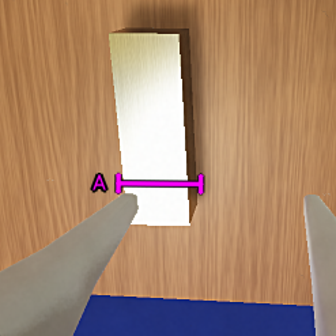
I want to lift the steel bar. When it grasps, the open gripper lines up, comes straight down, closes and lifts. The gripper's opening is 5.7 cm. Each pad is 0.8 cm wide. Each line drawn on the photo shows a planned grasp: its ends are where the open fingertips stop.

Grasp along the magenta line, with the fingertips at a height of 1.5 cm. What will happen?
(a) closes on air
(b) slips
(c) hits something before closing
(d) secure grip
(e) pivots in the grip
e
